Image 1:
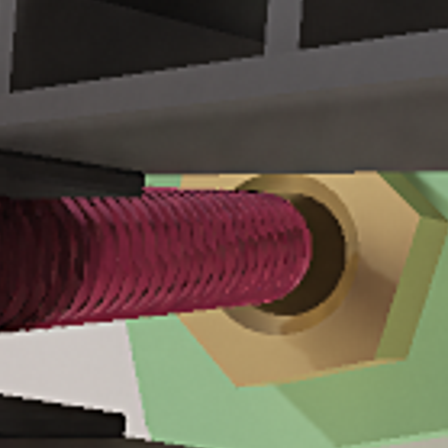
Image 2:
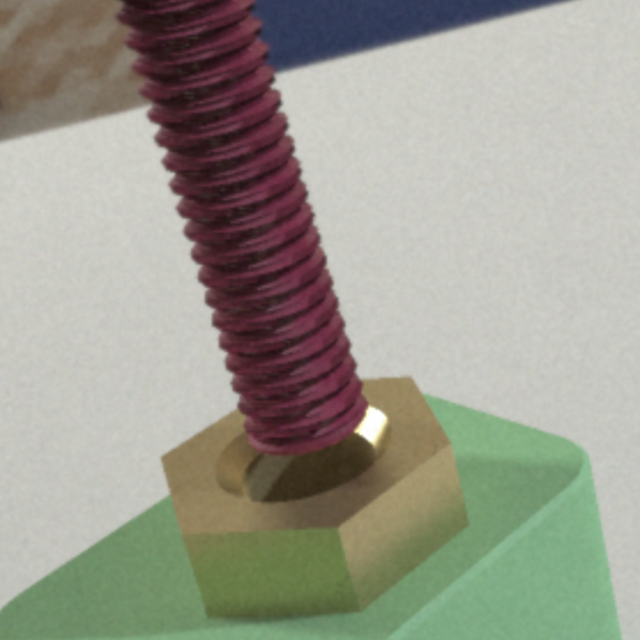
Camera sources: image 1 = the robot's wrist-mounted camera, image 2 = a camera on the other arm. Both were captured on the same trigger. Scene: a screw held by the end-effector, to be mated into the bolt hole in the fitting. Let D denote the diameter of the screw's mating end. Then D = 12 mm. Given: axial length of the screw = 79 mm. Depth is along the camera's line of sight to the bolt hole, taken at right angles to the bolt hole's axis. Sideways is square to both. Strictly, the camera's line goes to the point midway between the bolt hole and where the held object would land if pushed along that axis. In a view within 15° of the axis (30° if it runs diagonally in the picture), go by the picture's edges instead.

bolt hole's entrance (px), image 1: (277, 253)
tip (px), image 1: (258, 247)
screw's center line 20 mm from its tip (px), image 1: (169, 250)
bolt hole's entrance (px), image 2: (304, 450)
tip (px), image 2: (310, 426)
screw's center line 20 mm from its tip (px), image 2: (255, 241)
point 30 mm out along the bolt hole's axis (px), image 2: (228, 172)
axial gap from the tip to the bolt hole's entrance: 2.4 mm
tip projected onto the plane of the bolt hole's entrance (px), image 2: (315, 447)
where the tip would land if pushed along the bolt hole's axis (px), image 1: (268, 248)
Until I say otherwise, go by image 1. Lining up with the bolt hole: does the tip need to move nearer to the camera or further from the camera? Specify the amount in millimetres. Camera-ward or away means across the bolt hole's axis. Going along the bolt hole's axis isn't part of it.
1.0 mm nearer
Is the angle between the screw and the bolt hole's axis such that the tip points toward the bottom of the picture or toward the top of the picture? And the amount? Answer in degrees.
4° up
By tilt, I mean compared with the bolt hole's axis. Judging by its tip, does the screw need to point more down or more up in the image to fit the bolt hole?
down
